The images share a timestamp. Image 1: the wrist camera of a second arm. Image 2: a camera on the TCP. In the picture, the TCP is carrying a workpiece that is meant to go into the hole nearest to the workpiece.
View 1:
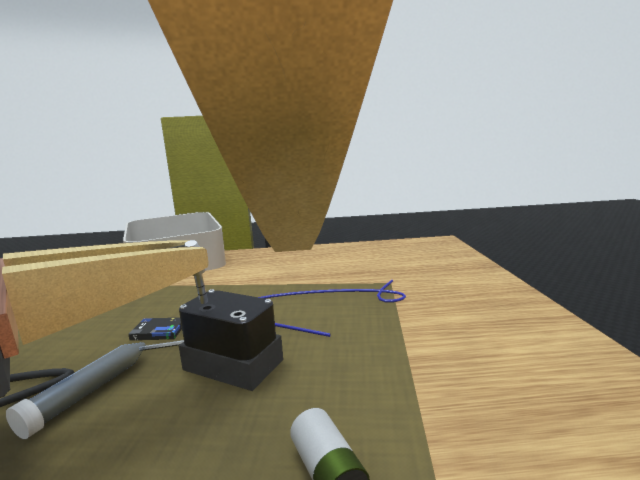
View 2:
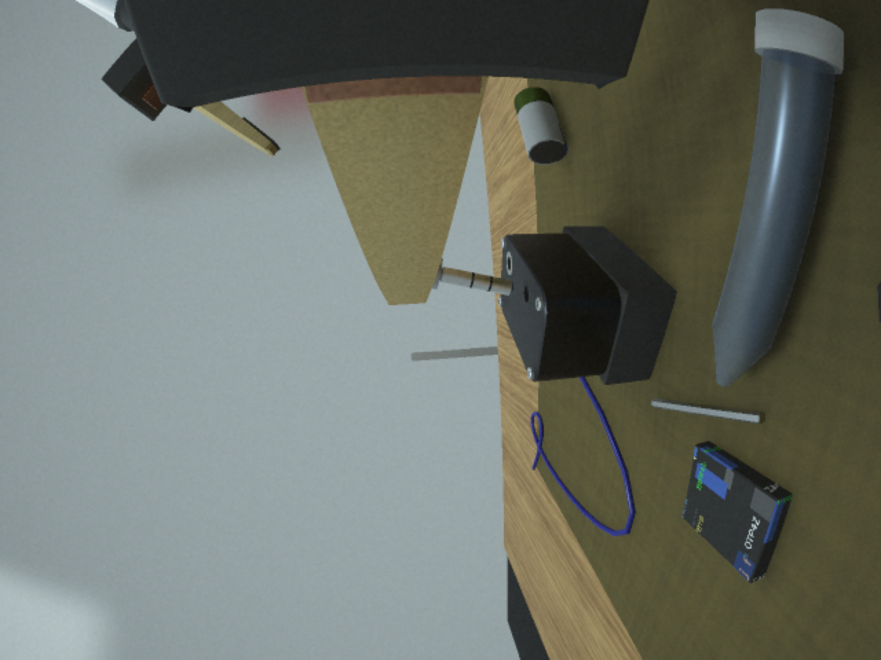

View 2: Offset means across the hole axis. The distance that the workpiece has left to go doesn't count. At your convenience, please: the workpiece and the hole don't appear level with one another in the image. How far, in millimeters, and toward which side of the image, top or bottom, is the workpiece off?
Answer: Toward the top, 3 mm
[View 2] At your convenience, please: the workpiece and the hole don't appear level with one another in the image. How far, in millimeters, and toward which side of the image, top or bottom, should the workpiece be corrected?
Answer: Toward the bottom, 3 mm
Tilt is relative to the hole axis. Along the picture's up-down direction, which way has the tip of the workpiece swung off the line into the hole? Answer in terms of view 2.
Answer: Downward
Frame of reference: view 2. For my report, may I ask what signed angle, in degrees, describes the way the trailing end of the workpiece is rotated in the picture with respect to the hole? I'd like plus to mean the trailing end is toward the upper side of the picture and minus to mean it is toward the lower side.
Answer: +14°
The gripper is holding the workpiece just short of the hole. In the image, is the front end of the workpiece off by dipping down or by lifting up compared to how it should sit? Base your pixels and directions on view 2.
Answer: down
